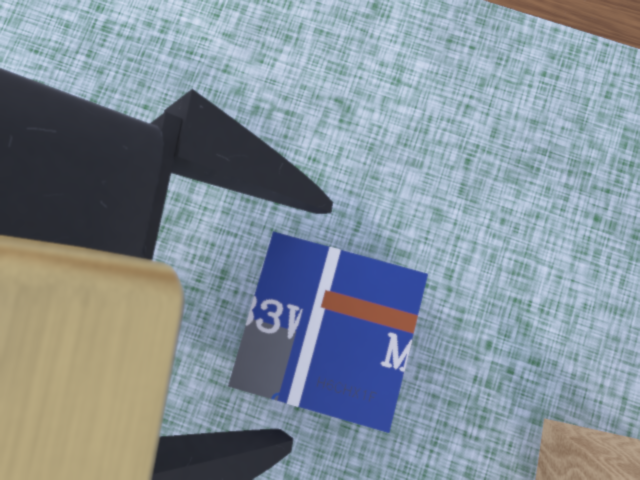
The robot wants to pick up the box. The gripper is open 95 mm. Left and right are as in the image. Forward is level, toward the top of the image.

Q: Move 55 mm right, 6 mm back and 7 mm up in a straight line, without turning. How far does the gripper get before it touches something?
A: All the way
